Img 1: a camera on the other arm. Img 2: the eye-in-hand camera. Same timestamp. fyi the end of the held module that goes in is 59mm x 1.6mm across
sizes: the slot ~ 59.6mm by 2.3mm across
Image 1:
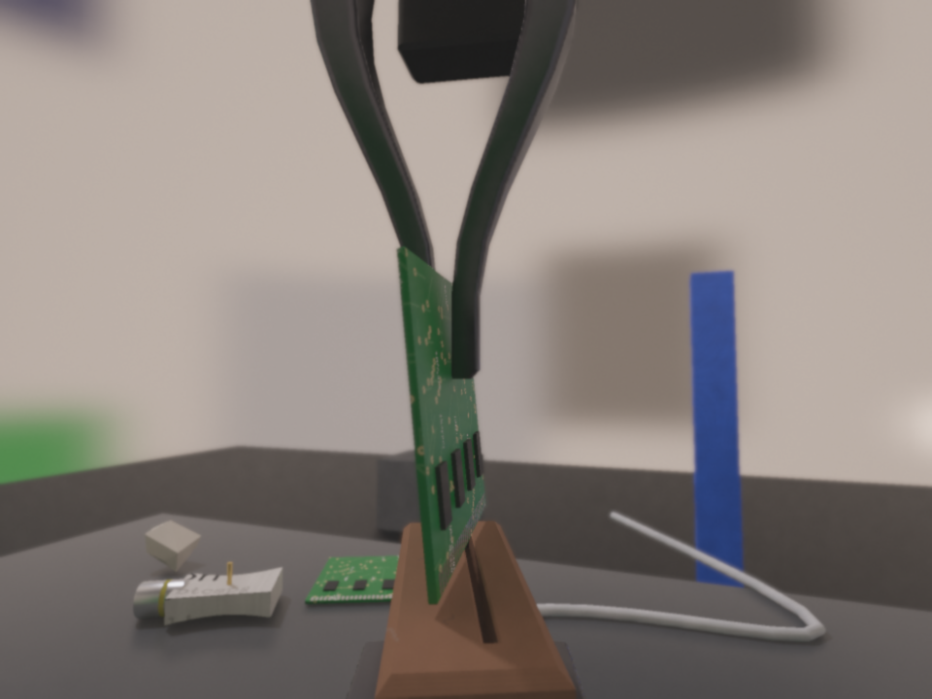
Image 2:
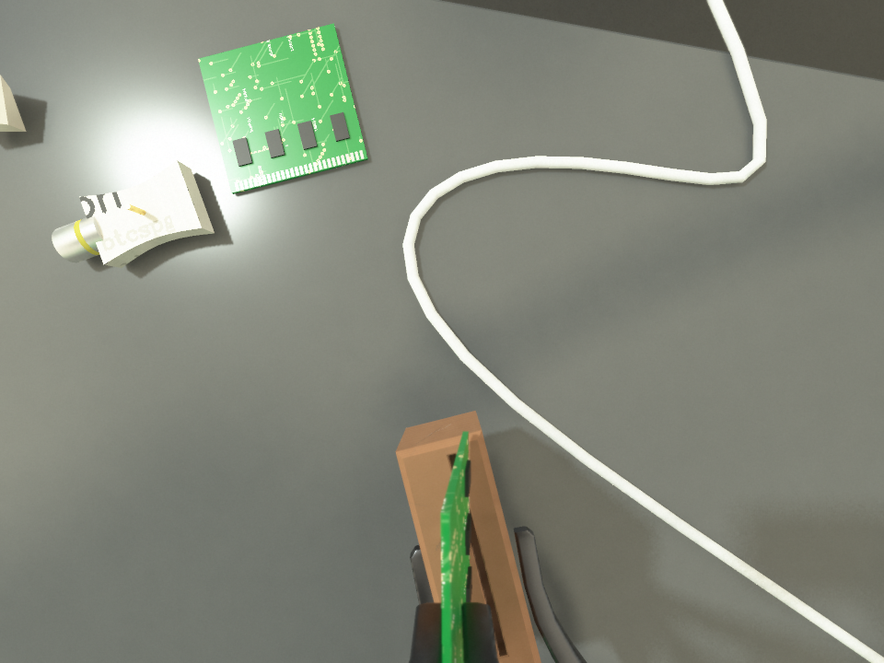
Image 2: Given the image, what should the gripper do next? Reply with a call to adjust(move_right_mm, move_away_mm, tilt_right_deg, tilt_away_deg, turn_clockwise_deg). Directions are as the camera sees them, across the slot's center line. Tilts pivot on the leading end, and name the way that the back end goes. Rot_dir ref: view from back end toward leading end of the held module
adjust(2.5, 7.1, 5, -1, -14)
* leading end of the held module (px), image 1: (464, 542)
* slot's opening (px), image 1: (474, 566)
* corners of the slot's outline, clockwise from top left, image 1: (460, 524), (468, 524), (498, 640), (483, 641)
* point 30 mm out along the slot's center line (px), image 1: (473, 417)
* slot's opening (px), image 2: (477, 555)
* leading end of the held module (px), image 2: (466, 535)
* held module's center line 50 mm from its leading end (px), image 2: (451, 656)
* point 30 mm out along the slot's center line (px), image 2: (485, 616)
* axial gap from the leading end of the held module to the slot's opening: 2.4 mm
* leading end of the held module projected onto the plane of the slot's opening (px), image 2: (466, 532)
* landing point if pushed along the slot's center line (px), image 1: (464, 554)
